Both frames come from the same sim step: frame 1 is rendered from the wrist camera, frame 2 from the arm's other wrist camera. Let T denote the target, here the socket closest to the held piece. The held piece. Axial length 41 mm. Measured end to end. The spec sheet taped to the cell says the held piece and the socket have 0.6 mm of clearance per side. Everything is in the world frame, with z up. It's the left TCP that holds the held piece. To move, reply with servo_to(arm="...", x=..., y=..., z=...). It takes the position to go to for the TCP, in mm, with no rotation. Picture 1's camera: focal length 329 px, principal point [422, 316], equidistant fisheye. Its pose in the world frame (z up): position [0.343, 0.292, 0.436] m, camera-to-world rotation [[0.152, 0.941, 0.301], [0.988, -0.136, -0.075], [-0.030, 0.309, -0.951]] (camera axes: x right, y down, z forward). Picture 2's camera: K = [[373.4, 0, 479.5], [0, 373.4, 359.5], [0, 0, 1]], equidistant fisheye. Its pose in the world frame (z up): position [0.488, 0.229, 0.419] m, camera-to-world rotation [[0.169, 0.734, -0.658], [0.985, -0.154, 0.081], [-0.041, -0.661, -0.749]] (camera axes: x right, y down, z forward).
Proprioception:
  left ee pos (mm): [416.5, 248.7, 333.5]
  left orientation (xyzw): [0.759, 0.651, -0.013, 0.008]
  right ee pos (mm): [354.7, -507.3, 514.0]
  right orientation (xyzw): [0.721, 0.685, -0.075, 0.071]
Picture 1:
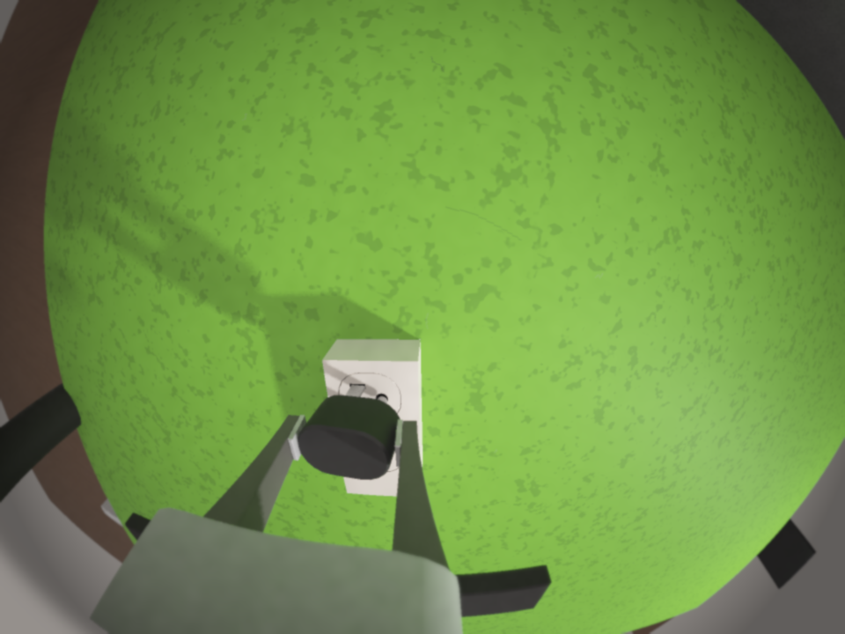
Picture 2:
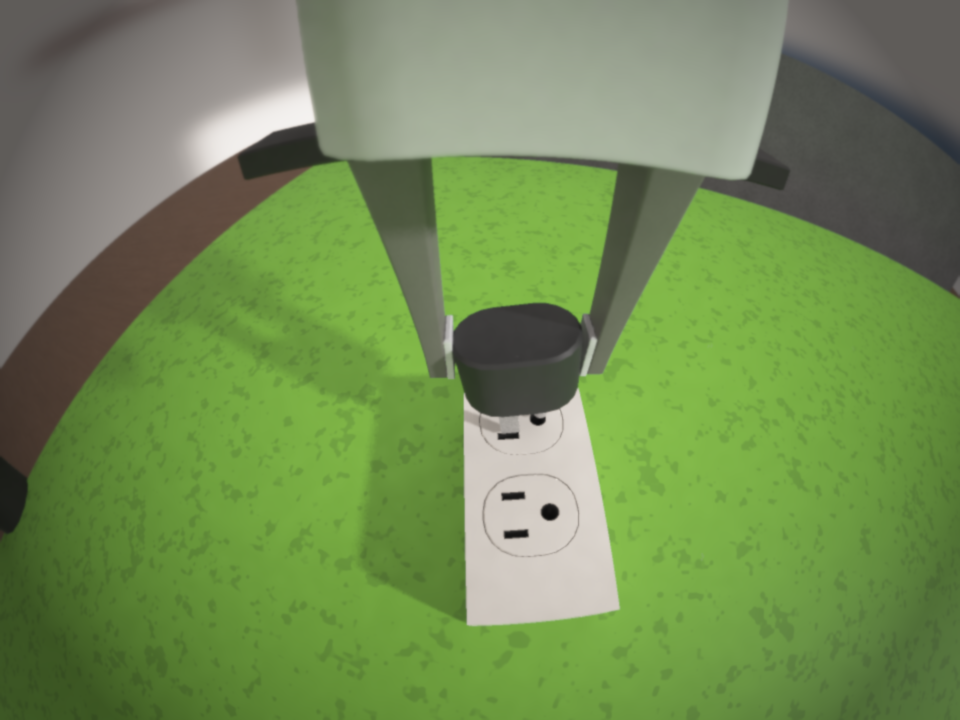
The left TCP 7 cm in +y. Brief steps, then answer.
Now at [416.5, 248.7, 333.5]
Move by [0.0, 70.0, 0.0]
x: 416.5 + 0.0 = 416.5
y: 248.7 + 70.0 = 318.7
z: 333.5 + 0.0 = 333.5
Answer: servo_to(arm="left", x=416.5, y=318.7, z=333.5)
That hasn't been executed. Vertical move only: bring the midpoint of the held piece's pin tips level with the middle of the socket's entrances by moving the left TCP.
servo_to(arm="left", x=416.5, y=248.7, z=331.5)
